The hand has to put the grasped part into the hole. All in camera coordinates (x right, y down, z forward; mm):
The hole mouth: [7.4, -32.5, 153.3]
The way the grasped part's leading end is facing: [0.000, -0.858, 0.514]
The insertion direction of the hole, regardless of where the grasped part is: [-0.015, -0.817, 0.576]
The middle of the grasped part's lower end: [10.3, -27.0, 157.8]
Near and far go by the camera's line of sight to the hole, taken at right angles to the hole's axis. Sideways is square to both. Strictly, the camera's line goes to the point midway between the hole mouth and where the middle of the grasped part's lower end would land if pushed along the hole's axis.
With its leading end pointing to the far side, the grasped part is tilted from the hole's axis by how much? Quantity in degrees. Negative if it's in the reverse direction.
-4
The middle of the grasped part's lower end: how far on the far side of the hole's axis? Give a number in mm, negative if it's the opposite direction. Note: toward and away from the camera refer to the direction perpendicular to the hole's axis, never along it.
+7
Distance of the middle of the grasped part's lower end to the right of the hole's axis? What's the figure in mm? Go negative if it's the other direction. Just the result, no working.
+2
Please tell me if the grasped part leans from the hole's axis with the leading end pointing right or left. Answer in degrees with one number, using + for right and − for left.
+1
